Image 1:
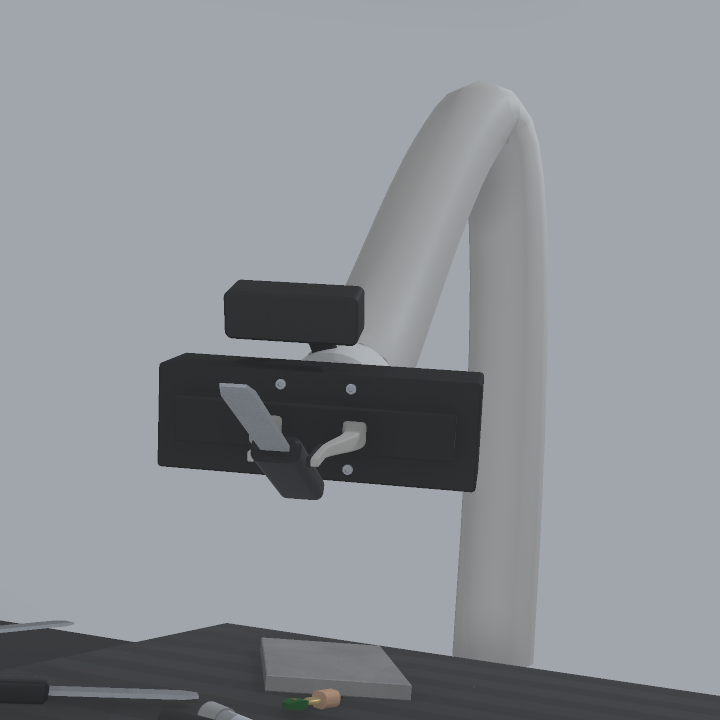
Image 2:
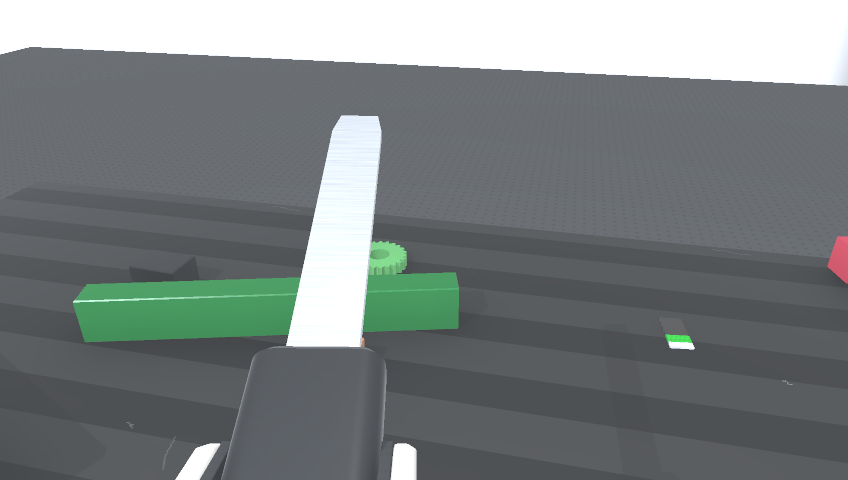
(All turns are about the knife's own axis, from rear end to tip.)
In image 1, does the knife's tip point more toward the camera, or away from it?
Toward
